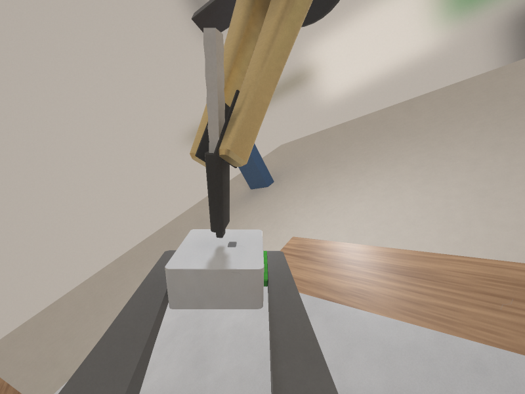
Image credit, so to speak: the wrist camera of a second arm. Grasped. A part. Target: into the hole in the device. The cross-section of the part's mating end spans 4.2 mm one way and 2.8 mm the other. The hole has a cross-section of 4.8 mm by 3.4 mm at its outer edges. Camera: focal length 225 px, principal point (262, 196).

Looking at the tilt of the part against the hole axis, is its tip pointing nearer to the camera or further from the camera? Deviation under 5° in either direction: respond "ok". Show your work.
If it were straight, the part would be seen about 65° from end-on
It's seen about 57° from end-on
Its back end leans 65 - 57 = 8° nearer to the camera, so its tip points further from the camera
Final answer: further
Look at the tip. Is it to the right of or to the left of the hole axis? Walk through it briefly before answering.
Tip at (220, 235), hole at (232, 244)
Gap along the axis ≈ 3.2 mm
Pushed straight in, it lands at (221, 242)
Its miss has a component of 11.1 px to the left
Scale that way ≈ 2.45 px/mm
Offset = 11.1 / 2.45 = 4.5 mm
Final answer: left
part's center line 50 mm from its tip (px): (216, 104)
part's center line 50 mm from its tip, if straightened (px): (216, 105)
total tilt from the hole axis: 9°
